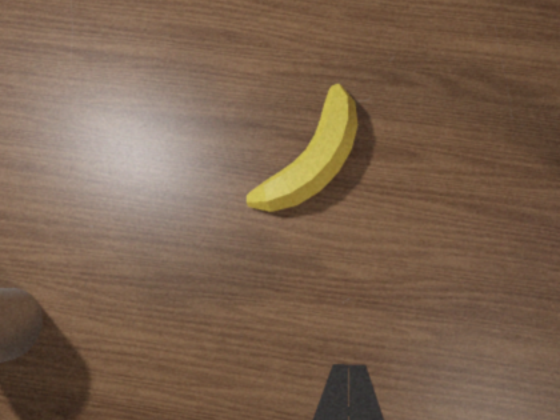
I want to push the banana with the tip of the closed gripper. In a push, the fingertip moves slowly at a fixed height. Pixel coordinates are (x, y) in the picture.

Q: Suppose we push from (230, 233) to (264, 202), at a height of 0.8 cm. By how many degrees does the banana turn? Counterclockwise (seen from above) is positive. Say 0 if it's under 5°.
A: 0
